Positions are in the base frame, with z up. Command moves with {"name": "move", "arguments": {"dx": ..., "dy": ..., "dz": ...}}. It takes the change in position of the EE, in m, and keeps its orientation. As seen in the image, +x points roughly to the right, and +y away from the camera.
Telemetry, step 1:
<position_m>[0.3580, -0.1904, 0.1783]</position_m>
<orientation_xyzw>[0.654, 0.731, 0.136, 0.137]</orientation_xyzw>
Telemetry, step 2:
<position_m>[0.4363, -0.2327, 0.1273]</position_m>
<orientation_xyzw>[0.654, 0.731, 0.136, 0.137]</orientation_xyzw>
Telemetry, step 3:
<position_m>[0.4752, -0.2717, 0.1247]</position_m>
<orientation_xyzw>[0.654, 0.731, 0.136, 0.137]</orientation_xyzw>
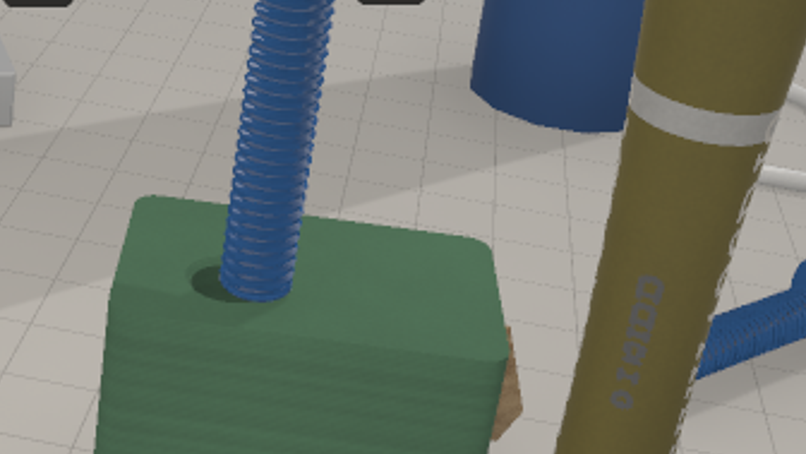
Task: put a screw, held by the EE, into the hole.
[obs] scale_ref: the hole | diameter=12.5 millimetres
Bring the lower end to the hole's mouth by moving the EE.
{"name": "move", "arguments": {"dx": -0.0043, "dy": 0.0017, "dz": -0.0010}}
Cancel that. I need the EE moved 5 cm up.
{"name": "move", "arguments": {"dx": 0.0000, "dy": 0.0000, "dz": 0.0500}}
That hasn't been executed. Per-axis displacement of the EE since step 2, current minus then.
[0.0389, -0.0390, -0.0026]
